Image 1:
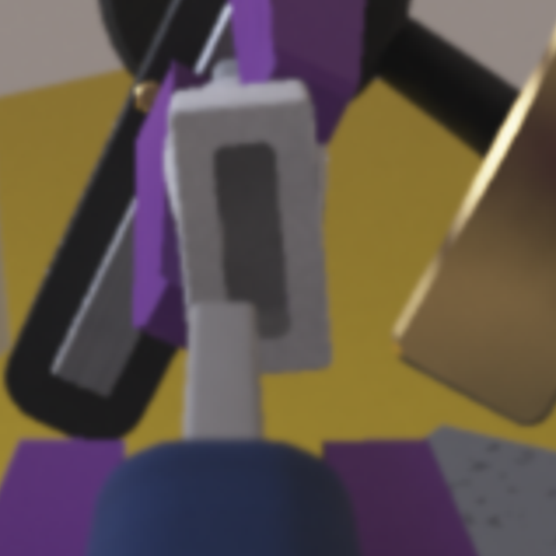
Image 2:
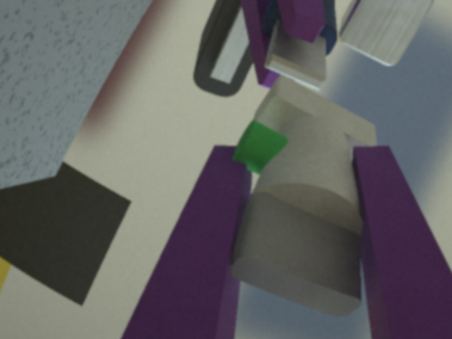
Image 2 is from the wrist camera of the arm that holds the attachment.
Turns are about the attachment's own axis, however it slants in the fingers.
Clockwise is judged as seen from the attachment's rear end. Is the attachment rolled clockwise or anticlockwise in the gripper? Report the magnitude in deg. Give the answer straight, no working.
Clockwise, 30°
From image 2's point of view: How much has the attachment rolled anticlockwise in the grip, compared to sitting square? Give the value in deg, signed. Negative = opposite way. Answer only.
-30
